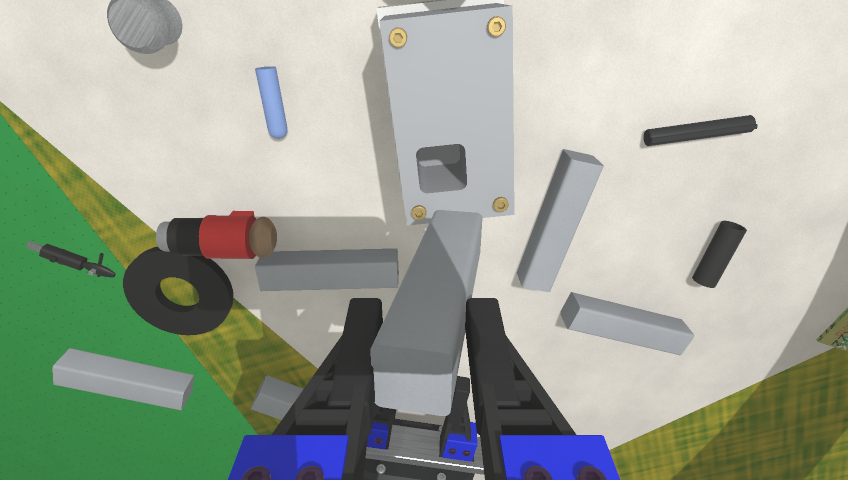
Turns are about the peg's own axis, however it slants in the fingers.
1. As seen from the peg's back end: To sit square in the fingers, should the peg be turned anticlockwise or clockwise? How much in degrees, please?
0°
